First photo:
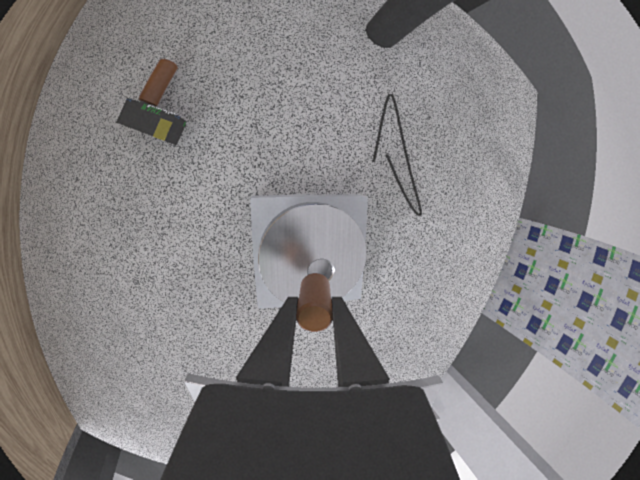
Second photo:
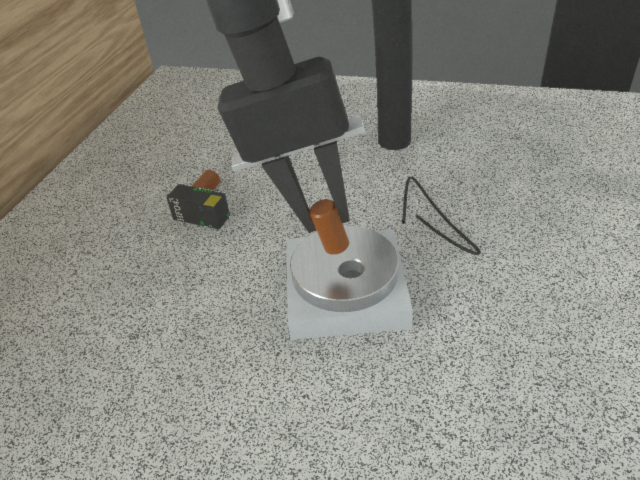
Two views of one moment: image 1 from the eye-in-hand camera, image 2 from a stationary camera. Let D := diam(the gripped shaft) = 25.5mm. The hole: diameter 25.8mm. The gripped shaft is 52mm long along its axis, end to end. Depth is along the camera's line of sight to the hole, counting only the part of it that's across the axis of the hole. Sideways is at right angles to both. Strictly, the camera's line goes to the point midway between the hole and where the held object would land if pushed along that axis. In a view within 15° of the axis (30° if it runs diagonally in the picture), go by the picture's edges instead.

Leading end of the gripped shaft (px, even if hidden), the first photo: (315,285)
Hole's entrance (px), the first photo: (320,271)
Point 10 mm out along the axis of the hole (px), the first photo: (323,275)
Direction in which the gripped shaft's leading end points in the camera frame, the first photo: [0.00, -0.25, 0.97]
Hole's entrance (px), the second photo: (351,268)
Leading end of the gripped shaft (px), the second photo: (337,246)
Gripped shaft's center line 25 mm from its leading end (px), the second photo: (330,228)
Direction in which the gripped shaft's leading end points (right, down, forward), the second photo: [0.29, 0.70, 0.65]
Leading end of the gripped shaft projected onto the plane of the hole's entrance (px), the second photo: (338,268)
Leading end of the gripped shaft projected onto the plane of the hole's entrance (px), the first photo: (308,272)
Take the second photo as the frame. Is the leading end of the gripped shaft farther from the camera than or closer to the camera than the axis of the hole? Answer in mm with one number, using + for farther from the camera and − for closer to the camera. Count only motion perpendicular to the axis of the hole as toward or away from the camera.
0.2
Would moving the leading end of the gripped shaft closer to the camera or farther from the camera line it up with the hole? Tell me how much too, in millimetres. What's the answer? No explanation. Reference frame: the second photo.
0.2 mm closer
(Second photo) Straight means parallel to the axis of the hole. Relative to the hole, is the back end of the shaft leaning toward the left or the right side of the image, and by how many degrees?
Toward the left side, 13 degrees
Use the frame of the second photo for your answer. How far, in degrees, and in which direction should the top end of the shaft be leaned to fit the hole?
13° to the right
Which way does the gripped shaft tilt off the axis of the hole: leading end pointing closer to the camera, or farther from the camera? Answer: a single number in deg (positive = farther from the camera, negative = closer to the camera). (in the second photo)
1
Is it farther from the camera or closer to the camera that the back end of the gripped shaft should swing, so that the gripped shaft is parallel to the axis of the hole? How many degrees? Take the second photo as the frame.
1° farther
